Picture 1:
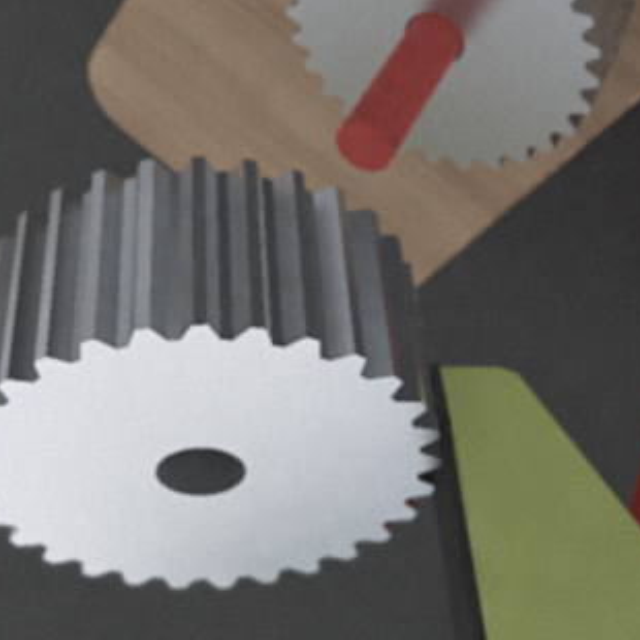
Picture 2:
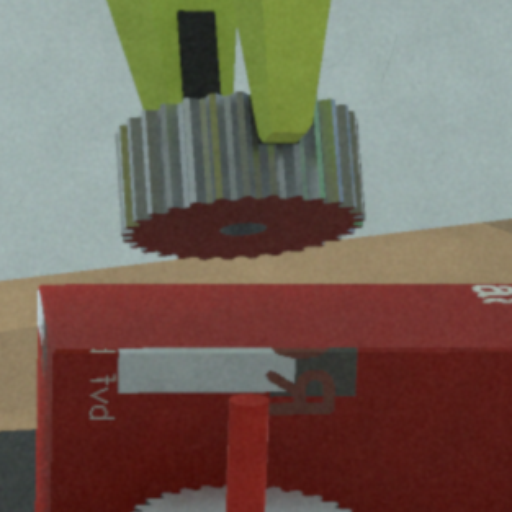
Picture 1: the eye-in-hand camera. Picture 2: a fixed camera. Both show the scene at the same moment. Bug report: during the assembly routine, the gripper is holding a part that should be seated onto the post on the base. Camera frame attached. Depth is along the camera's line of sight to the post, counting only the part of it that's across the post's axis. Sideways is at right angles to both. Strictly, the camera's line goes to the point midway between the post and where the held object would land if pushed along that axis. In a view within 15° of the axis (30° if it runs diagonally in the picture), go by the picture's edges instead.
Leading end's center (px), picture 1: (199, 304)
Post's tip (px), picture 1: (363, 147)
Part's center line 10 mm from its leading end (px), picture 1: (200, 417)
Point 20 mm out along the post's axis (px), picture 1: (266, 295)
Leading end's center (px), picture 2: (243, 229)
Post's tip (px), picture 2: (249, 399)
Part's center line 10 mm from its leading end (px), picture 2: (238, 159)
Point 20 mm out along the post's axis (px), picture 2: (254, 262)
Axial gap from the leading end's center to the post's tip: 25.6 mm
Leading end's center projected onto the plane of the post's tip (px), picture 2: (237, 407)
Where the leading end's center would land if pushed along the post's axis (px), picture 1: (333, 113)

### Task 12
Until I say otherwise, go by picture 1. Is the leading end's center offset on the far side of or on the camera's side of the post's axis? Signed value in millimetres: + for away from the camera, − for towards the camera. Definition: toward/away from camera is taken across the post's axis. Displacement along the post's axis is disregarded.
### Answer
-1.5

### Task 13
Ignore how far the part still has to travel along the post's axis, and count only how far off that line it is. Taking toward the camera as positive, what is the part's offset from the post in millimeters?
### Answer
1.5 mm

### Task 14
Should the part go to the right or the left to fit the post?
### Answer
It should go to the right.

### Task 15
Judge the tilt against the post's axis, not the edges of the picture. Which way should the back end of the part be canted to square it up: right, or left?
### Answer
It should be canted left.

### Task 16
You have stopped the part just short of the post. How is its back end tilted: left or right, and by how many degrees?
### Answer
Right, 28°

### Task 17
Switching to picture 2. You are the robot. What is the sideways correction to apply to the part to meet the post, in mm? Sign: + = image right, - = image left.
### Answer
+1.6 mm

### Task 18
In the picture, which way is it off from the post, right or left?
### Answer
left
